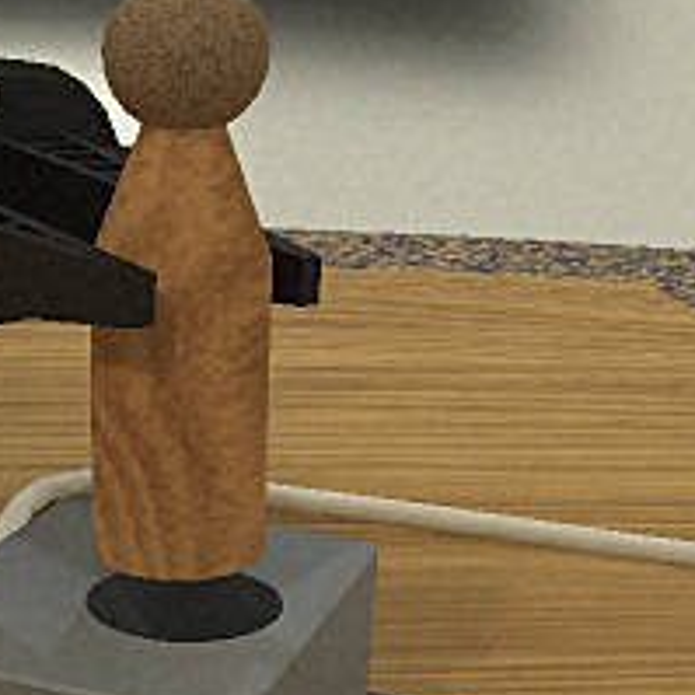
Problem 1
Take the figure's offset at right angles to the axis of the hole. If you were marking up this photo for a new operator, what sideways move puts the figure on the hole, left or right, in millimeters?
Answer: Right, 1.0 mm
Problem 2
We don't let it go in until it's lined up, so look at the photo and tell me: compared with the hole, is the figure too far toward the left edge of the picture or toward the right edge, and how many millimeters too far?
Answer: Toward the left edge, 1.0 mm
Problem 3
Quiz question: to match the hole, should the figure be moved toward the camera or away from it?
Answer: Toward it
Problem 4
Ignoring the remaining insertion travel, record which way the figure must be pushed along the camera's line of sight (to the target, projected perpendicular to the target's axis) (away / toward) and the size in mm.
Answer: Toward, 5.1 mm
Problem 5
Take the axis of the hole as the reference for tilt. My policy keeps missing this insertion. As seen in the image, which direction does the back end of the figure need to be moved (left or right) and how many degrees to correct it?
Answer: Right, 2 degrees
